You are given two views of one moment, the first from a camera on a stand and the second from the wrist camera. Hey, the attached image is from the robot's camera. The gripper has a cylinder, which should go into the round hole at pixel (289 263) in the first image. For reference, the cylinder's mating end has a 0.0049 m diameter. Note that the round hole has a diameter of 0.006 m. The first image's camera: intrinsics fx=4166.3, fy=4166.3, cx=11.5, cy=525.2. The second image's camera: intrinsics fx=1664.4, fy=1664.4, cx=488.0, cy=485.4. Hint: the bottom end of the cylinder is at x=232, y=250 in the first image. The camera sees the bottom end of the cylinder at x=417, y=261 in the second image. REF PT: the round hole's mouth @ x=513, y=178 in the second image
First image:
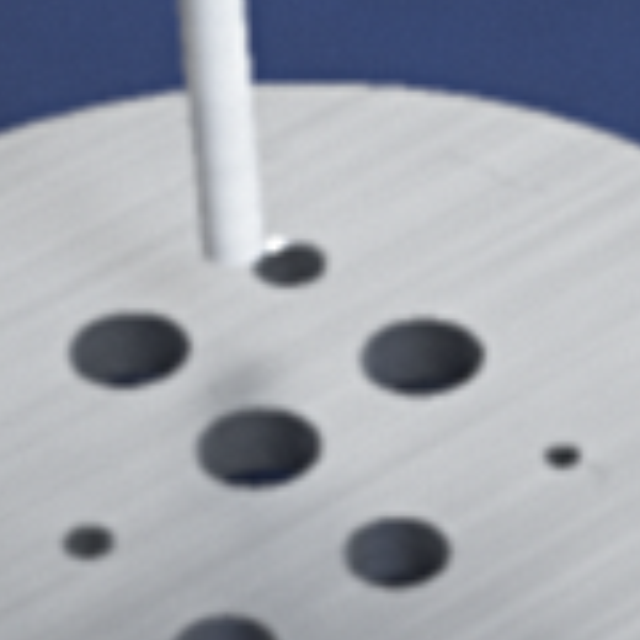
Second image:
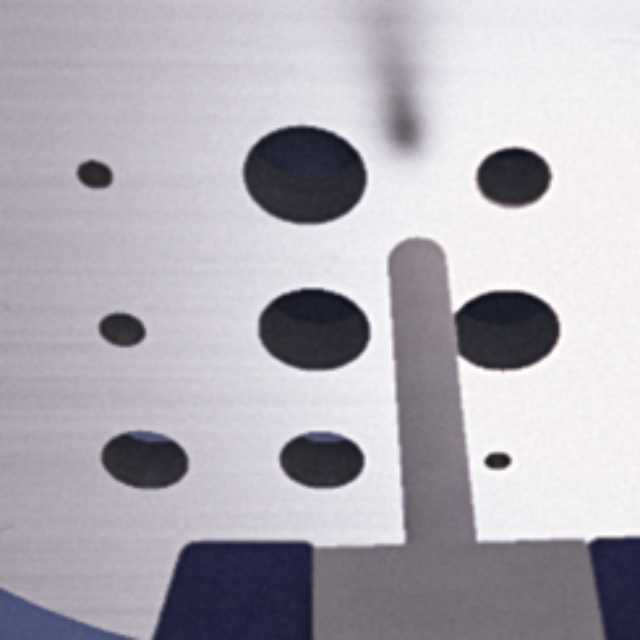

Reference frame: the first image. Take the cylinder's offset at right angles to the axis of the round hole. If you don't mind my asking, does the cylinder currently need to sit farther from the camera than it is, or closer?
farther
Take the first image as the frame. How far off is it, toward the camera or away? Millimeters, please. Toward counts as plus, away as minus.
+7 mm
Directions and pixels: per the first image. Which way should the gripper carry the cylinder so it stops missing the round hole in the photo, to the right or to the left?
It should carry it to the right.
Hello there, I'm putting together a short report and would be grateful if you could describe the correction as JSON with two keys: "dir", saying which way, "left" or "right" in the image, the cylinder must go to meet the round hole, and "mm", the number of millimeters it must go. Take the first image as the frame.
{"dir": "right", "mm": 5}
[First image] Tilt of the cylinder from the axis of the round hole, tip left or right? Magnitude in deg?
right, 1°
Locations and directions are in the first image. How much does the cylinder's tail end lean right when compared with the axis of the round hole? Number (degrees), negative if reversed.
-1
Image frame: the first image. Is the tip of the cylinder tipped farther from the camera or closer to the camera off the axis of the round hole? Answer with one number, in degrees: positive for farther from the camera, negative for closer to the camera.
-6
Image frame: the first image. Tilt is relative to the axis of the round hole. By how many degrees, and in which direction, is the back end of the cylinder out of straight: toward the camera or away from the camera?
6°, away from the camera
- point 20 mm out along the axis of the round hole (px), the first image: x=277, y=65
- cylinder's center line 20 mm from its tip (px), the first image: x=213, y=32
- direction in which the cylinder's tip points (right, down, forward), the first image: [0.11, 0.82, 0.57]
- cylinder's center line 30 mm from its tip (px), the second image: x=439, y=521
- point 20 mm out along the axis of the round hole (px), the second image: x=524, y=346
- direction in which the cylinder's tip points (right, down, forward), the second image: [-0.08, -0.67, 0.73]
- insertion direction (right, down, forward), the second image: [-0.03, -0.74, 0.67]
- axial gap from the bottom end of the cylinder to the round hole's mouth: 7 mm
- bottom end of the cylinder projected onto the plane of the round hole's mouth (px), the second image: x=417, y=205
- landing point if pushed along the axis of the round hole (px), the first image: x=237, y=318
